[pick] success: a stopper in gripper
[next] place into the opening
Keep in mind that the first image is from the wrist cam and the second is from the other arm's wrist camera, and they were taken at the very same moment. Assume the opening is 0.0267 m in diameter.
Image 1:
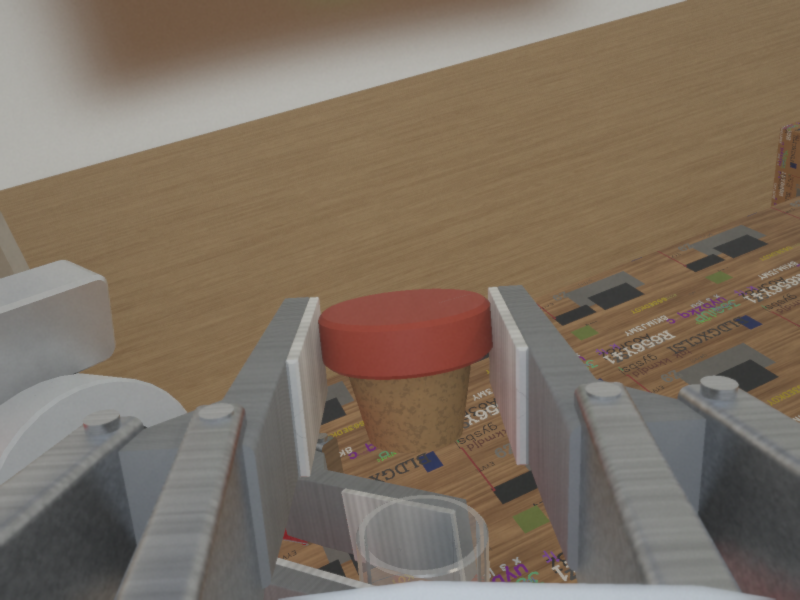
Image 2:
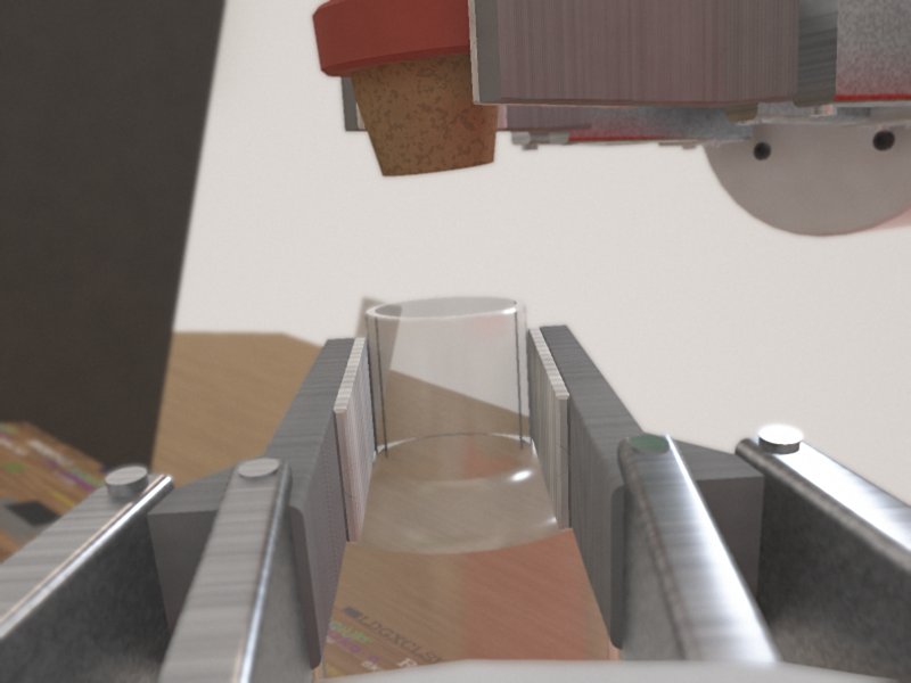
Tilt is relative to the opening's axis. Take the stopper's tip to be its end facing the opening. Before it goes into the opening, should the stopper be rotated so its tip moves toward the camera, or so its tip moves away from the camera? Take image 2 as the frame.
It should be rotated so its tip moves toward the camera.
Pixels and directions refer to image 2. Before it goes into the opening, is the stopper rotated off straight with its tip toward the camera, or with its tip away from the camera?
It's rotated with its tip away from the camera.
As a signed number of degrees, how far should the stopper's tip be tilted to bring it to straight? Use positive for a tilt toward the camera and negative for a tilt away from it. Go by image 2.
+5.4°
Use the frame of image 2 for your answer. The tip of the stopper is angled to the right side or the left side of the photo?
It is angled to the right side.
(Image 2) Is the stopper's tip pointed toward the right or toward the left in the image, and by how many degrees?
Toward the right, 3.8°
